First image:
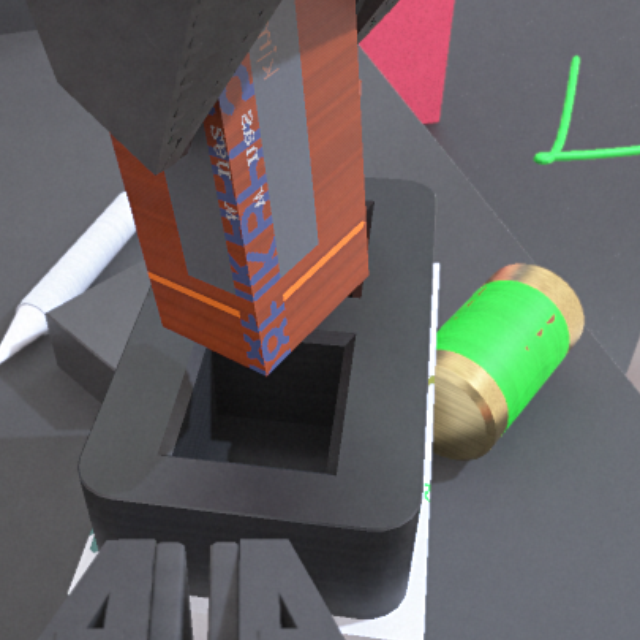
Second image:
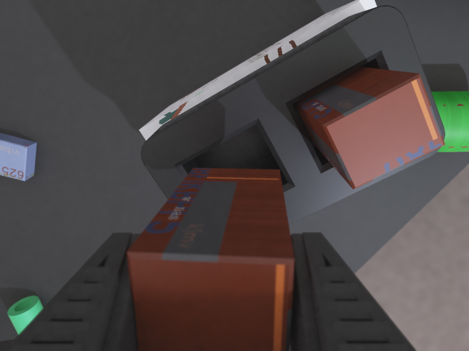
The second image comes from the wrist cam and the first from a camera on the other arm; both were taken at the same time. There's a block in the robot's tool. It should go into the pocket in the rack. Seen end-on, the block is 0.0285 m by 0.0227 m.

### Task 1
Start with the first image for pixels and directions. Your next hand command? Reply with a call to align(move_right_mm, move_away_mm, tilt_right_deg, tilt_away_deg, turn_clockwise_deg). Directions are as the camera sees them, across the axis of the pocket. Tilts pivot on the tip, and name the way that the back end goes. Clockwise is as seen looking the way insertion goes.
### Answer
align(-1.1, 0.5, 6, 1, -29)
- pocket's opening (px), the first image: [263, 390]
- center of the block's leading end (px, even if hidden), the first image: [266, 304]
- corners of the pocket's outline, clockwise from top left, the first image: [209, 326], [345, 338], [326, 465], [170, 448]
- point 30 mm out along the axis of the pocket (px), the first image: [258, 260]
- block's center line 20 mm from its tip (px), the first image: [251, 206]
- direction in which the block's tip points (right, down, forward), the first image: [0.14, 0.69, 0.71]
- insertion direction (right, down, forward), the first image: [0.04, 0.71, 0.70]
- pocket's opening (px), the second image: [235, 175]
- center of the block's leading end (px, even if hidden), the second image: [236, 200]
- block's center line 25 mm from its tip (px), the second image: [228, 231]
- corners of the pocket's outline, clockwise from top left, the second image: [181, 166], [256, 125], [288, 184], [216, 221]
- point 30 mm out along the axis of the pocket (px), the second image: [235, 208]
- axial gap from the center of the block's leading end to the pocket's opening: 21 mm
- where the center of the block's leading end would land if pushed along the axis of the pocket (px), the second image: [236, 178]
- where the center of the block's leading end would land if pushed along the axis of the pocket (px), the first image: [269, 392]
